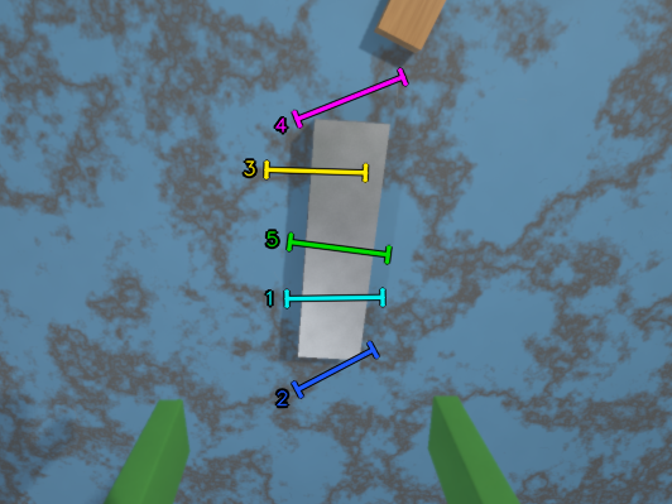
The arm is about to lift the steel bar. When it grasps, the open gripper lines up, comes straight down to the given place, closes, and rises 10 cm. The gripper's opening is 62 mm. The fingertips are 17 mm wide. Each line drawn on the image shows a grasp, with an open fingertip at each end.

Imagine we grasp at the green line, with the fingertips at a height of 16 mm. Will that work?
Yes.
